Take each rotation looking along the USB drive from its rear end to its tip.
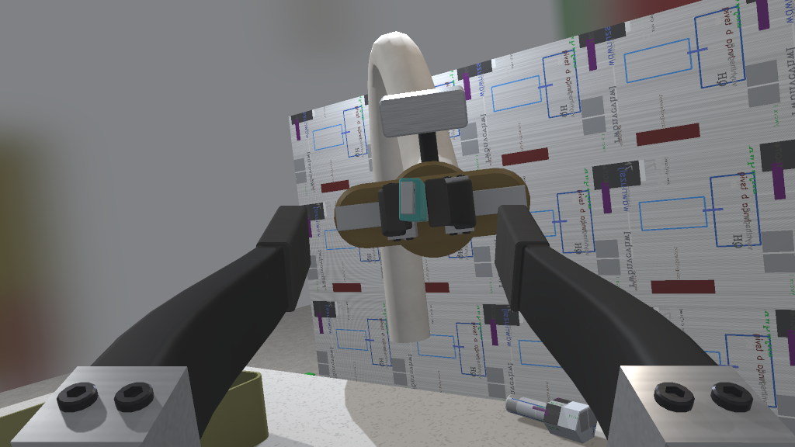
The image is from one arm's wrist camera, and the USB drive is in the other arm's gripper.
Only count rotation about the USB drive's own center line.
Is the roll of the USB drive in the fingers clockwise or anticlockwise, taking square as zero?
anticlockwise
